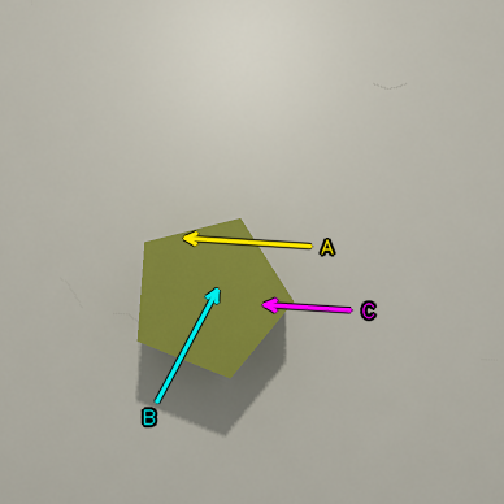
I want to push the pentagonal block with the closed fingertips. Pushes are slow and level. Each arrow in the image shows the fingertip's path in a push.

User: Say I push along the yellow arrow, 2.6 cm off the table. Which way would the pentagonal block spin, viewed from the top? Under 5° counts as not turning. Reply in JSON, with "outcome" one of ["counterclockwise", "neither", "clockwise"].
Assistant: {"outcome": "counterclockwise"}
